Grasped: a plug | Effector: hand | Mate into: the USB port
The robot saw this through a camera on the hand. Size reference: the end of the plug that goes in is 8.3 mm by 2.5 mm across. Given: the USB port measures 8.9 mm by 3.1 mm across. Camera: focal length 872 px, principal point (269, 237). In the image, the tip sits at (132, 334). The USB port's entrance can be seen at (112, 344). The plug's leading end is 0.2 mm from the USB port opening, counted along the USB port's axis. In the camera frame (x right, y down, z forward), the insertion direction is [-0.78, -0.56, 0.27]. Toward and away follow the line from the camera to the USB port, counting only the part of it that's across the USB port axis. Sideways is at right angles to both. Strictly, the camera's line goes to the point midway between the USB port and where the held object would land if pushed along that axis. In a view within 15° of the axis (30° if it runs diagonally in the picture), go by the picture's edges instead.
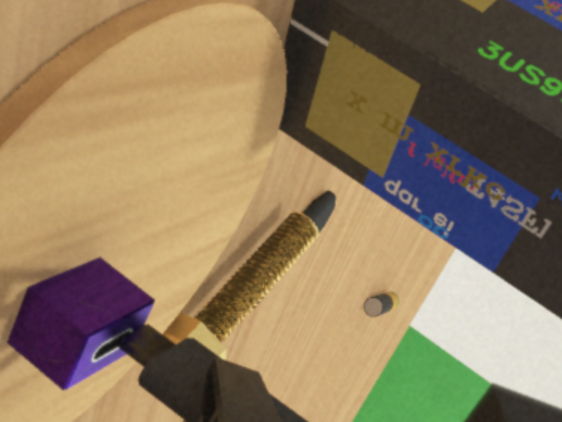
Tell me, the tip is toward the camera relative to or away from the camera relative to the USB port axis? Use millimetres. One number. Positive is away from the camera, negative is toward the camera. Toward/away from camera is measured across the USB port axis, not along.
4

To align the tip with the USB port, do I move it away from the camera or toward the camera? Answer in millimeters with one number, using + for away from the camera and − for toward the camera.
-4

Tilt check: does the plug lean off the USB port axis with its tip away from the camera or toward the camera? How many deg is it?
1.5° away

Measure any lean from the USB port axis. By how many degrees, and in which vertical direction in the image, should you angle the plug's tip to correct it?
1.7° up

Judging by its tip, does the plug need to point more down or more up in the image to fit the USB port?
up
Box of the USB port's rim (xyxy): [93, 331, 129, 359]
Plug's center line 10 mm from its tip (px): (179, 369)
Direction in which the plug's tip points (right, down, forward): [-0.80, -0.53, 0.29]
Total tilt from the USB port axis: 2.3°
